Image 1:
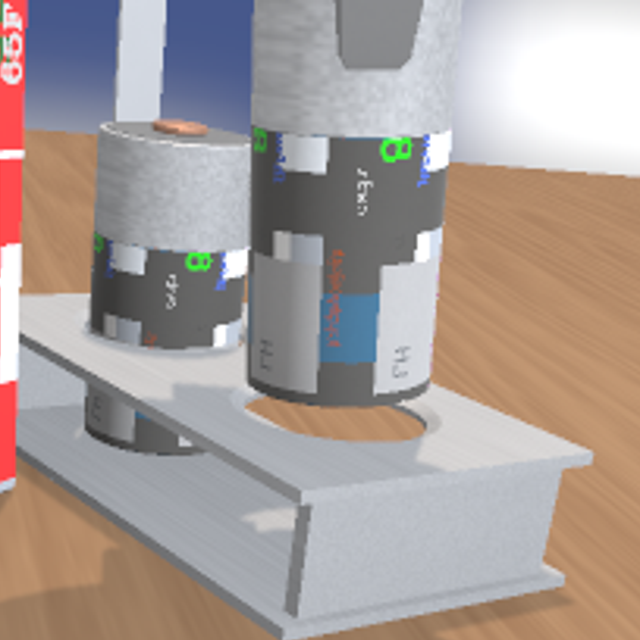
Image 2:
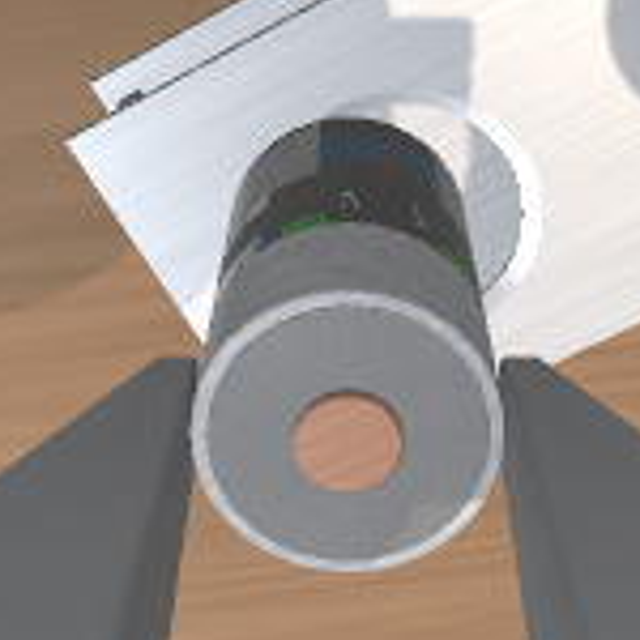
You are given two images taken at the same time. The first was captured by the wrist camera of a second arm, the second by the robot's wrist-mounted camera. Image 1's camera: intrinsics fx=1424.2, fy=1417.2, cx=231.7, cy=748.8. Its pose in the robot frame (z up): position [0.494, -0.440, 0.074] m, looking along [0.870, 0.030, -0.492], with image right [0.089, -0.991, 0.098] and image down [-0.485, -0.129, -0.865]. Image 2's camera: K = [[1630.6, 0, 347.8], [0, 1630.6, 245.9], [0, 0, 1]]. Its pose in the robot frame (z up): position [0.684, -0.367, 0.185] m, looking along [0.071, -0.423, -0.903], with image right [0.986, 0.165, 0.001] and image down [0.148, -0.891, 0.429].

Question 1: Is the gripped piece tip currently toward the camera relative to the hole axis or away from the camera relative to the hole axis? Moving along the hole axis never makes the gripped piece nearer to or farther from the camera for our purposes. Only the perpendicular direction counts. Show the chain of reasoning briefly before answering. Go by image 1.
Image 1: tip at (337,383), hole at (335,408)
Image 2: tip at (348,228), hole at (404,220)
Let g be the gap along the axis, d the offset away from image 1's camera, and s the offset to the right in image 1
s ≈ -0.3 mm
In image 1 it looks 3.5 mm out along the axis: 0.96 g + 0.27 d = 3.5
In image 2 it looks -6.3 mm across the axis (right is positive): 0.97 d - 0.26 s = -6.3
Solving: g = 5.5 mm, d = -6.6 mm
=> toward
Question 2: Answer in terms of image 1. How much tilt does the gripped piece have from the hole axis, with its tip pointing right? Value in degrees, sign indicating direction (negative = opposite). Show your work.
Tip at (337,383)
30 mm back along its center line: (349,157)
If it were straight, that would be at (367,158)
The difference has a component of 18.7 px left
At about 7.61 px/mm, that's 18.7 / 7.61 = 2.5 mm
Its rear end leans asin(2.5 / 30) = 5° that way, so its tip points right
=> 5
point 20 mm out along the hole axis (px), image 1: (354,269)
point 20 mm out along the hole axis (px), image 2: (410,300)
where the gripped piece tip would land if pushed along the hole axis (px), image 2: (348,208)
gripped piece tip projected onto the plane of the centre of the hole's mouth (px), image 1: (332,420)
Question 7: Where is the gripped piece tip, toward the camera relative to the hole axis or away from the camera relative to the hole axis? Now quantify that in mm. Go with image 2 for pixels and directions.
toward, 1.7 mm
